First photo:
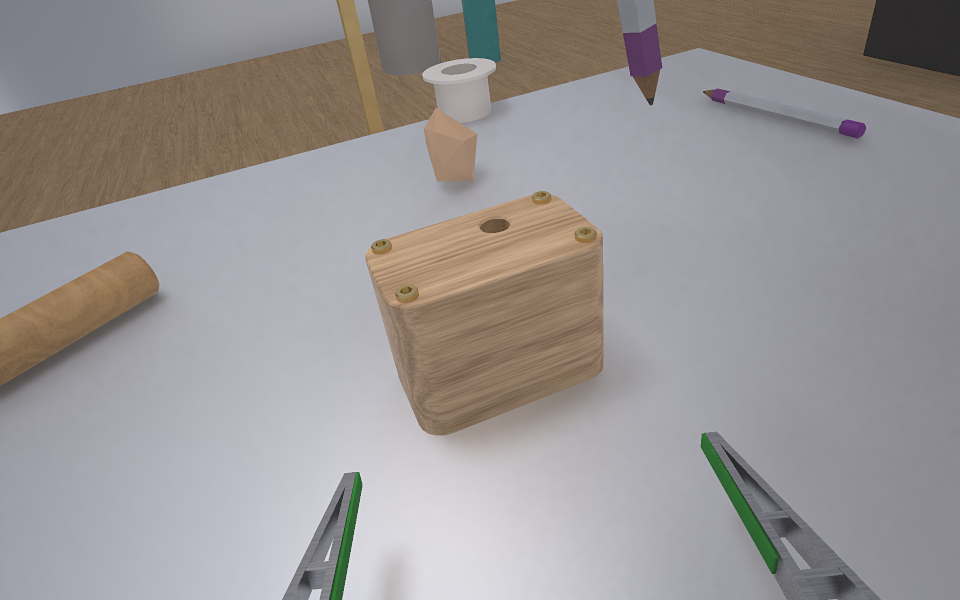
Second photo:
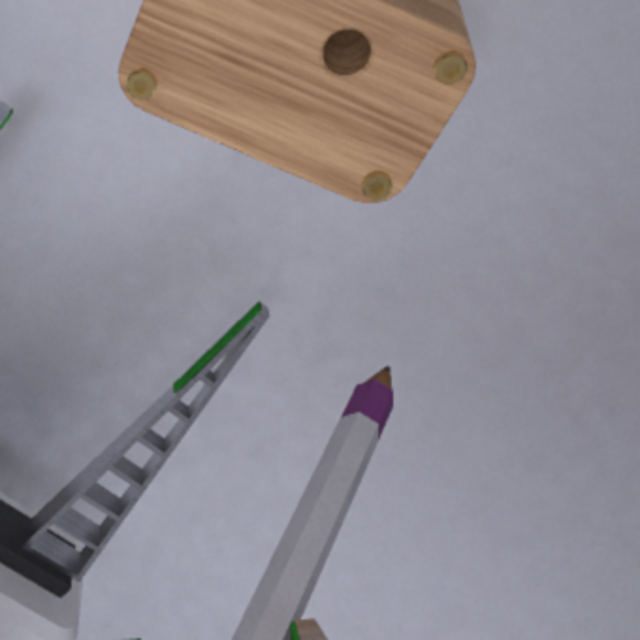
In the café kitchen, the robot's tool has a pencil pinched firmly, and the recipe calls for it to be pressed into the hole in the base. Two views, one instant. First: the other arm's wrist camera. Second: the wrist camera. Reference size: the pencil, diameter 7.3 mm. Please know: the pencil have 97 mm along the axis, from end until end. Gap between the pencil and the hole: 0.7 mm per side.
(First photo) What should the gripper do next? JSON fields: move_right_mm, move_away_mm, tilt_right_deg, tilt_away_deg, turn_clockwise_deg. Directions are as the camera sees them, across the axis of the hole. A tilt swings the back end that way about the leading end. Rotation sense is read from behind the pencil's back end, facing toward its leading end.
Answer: {"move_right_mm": -39.7, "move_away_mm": 19.1, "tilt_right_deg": 11, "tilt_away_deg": 13, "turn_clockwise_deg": 0}
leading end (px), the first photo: [651, 104]
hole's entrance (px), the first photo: [494, 224]
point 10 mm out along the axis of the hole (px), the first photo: [490, 193]
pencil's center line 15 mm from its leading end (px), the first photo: [641, 39]
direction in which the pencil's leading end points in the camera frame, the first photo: [0.34, 0.62, 0.71]
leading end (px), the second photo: [388, 367]
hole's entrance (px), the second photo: [346, 53]
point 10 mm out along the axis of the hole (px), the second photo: [347, 75]
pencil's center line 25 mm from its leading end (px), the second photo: [347, 454]
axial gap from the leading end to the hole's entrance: 0.038 m
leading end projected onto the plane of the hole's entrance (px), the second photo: [380, 255]
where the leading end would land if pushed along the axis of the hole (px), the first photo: [644, 251]

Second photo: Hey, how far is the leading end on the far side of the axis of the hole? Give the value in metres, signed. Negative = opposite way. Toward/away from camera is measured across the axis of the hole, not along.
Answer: 0.044
